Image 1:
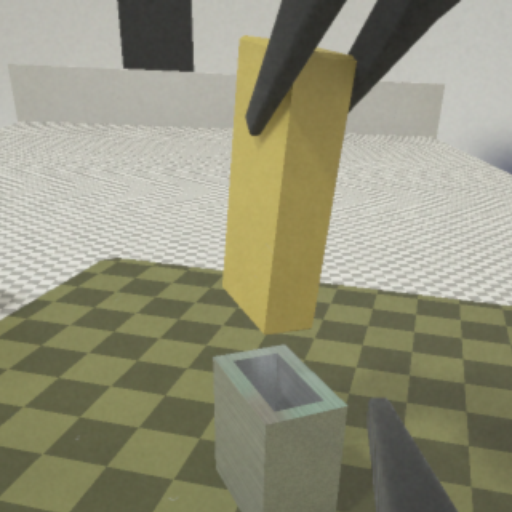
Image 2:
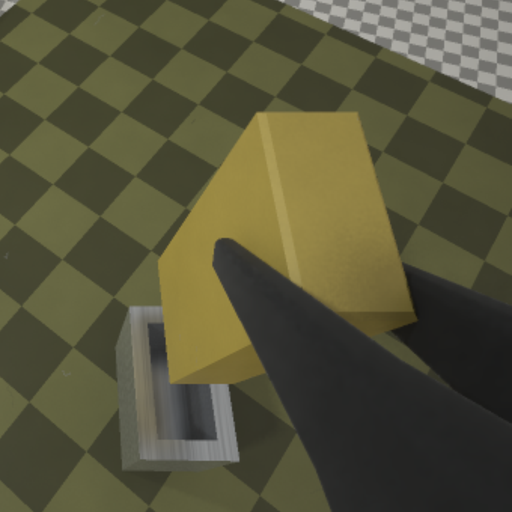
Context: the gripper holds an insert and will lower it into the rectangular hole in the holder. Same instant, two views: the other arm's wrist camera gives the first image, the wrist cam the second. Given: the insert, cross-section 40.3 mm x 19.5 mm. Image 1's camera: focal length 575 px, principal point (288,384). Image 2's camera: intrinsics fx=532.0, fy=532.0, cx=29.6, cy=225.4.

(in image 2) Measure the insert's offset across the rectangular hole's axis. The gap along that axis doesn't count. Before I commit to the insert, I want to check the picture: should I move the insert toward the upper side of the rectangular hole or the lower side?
Move it toward the lower side in the picture.
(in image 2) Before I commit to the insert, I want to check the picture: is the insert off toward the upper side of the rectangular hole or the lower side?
It's off toward the upper side in the picture.
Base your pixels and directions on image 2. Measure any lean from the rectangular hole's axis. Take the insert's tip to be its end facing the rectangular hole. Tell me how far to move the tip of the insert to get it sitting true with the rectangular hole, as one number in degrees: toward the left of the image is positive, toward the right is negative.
-3°
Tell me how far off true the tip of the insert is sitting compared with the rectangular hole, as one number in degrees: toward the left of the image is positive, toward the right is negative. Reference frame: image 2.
3°
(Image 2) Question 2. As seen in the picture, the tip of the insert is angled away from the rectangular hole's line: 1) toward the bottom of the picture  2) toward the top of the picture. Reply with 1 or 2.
2
